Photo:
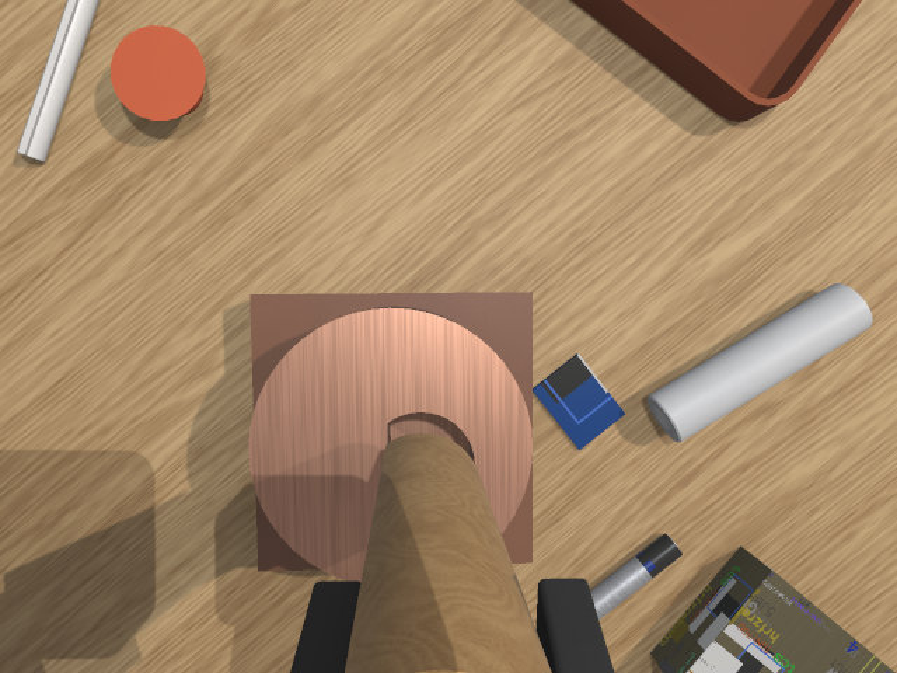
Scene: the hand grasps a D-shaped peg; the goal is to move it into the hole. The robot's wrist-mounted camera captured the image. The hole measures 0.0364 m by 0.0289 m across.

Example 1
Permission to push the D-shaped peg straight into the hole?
Yes. It's lined up and straight, so slide it straight in.
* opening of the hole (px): [420, 466]
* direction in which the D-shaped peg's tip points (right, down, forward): [-0.05, -0.07, 1.00]
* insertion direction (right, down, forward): [-0.05, -0.07, 1.00]
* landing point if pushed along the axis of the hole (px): [420, 466]
